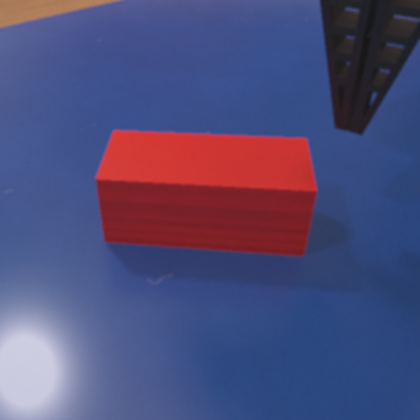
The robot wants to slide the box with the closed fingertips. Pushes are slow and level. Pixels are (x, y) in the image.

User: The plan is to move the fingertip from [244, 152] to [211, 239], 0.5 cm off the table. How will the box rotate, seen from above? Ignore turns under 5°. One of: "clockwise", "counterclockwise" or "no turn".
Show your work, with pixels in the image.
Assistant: In the image, it goes mostly down.
The center of mass is at [204, 190]. Projected to the push's height, it's at [204, 209].
The push's line passes right of the center of mass.
Pushing down, right of the center of mass, turns it clockwise.
Answer: clockwise
